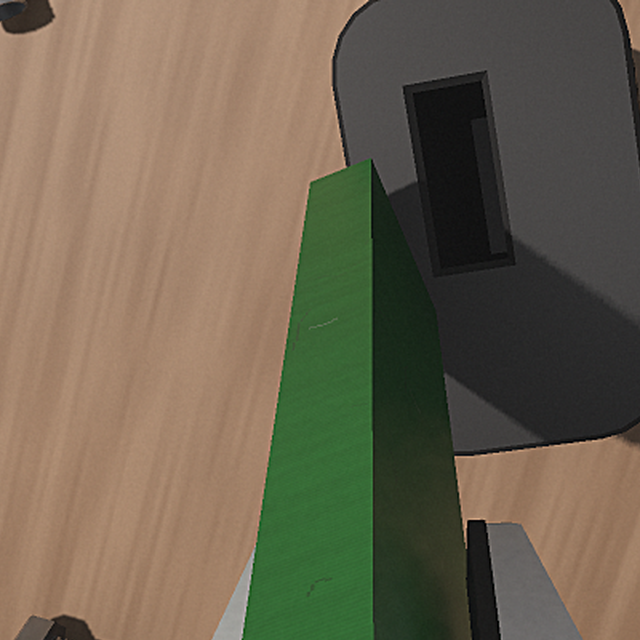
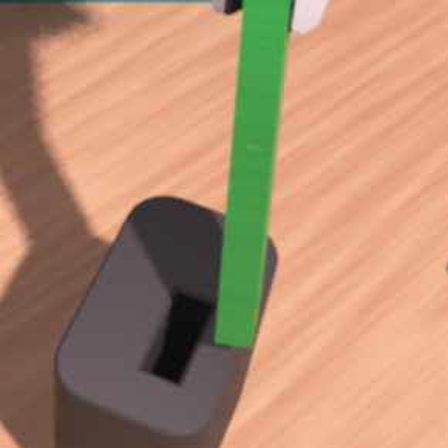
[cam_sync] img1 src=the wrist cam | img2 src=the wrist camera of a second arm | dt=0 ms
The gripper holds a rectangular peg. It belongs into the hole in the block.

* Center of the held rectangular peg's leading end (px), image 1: (374,248)
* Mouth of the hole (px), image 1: (459,176)
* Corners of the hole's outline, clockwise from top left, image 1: (411,92), (480,79), (507,258), (439,269)
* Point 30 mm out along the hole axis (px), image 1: (416,169)
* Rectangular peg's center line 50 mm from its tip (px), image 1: (376,421)
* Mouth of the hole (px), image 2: (178,334)
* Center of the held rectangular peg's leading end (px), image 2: (239,314)
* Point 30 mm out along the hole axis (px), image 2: (190,262)
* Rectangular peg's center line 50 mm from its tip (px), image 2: (257,122)
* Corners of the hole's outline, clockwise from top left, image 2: (177,288), (214,302), (178,382), (140,367)
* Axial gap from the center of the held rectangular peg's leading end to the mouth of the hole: 5 mm
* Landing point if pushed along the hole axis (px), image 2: (236,327)
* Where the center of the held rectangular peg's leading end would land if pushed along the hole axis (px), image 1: (383,247)
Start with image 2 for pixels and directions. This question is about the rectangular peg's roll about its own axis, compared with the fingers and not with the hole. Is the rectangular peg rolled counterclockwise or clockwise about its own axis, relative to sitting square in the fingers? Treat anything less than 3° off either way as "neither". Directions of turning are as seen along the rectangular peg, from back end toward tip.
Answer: Counterclockwise
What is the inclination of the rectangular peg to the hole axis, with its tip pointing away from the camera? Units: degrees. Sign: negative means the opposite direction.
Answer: -20
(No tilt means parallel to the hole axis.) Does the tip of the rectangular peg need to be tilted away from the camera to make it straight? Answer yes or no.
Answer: yes
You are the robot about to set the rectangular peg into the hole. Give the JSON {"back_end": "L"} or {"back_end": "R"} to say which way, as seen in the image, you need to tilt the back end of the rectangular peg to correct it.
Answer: {"back_end": "R"}
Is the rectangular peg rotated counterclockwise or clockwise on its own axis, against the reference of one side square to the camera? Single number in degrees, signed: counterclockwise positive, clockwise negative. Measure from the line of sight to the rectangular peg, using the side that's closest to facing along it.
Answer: -3
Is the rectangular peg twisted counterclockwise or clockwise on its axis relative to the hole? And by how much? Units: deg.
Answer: Counterclockwise, 11°
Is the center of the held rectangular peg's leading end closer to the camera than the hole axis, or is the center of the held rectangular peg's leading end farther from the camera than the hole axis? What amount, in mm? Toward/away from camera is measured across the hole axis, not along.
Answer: Farther, 5 mm
